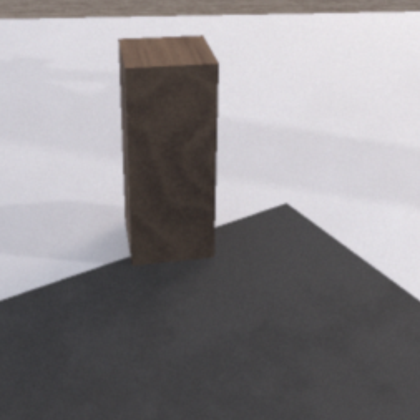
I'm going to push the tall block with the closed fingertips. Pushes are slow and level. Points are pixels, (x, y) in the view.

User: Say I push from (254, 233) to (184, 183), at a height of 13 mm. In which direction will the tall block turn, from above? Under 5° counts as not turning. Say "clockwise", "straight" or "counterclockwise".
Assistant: counterclockwise
